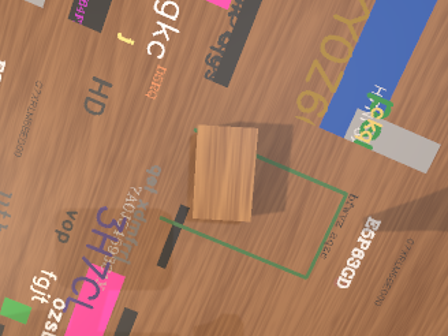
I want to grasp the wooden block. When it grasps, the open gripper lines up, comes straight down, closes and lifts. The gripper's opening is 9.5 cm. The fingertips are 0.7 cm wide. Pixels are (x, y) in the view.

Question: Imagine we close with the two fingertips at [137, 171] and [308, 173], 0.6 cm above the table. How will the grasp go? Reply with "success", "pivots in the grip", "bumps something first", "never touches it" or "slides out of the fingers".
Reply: success
